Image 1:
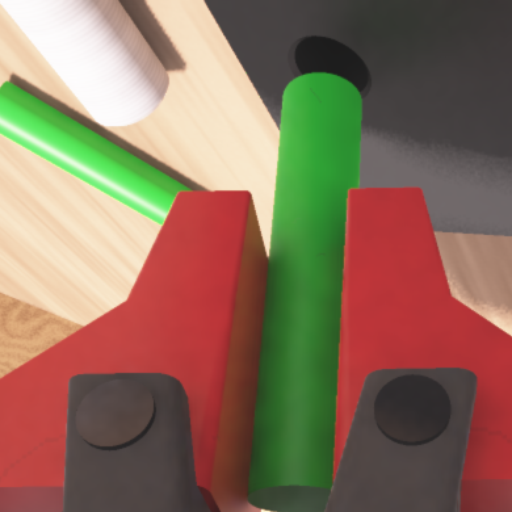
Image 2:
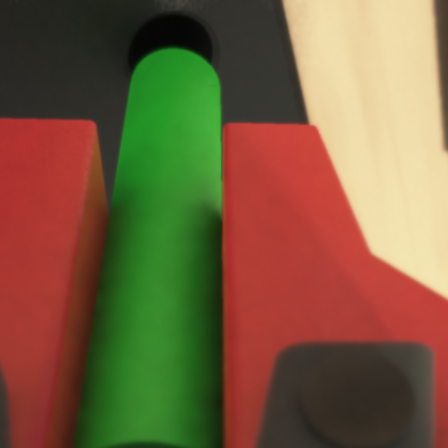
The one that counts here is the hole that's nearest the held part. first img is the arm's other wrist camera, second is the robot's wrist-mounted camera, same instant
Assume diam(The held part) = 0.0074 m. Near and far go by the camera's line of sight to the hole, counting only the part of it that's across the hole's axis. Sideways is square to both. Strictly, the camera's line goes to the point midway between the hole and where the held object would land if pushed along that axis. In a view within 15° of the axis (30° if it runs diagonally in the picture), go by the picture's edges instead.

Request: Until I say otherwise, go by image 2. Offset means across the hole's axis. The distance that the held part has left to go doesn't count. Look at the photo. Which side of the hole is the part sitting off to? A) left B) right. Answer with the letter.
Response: A
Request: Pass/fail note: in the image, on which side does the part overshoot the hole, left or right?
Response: Left
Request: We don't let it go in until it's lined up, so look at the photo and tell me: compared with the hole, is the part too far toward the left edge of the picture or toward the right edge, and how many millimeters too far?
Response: Toward the left edge, 1.1 mm
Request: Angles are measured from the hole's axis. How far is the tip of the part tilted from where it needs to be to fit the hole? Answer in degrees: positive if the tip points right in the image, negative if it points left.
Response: +15°
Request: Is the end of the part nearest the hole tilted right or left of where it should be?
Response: right
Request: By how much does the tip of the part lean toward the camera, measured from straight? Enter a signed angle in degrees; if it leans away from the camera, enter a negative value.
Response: -8°
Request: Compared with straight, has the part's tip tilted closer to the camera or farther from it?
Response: Farther from the camera.
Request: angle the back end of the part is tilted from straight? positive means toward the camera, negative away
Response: +8°
